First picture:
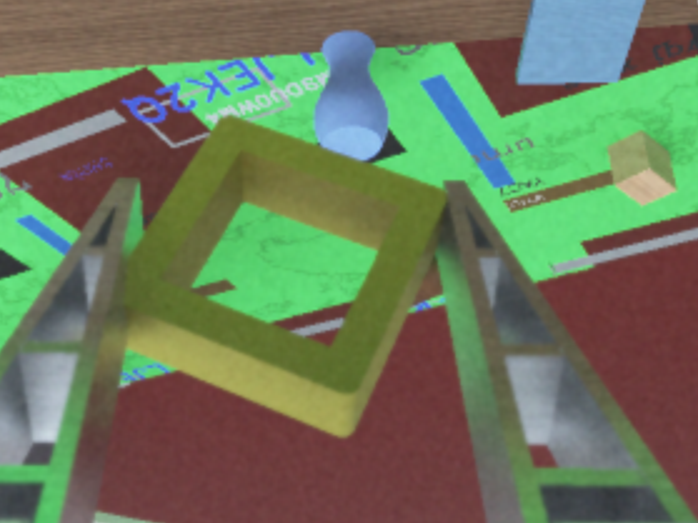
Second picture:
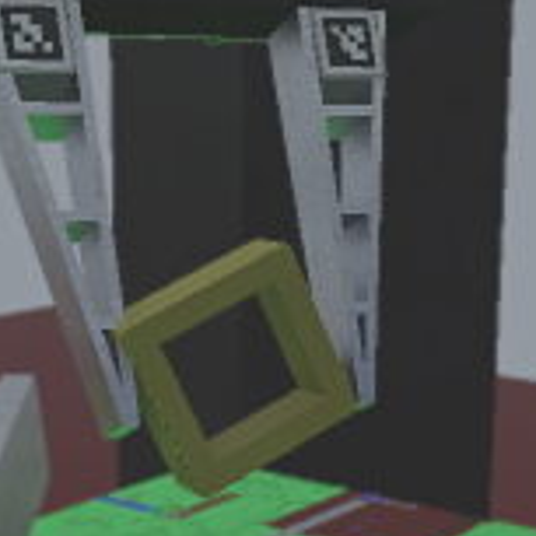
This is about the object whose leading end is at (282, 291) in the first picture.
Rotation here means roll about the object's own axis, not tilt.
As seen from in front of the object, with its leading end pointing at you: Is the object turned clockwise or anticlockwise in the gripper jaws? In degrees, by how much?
24° anticlockwise
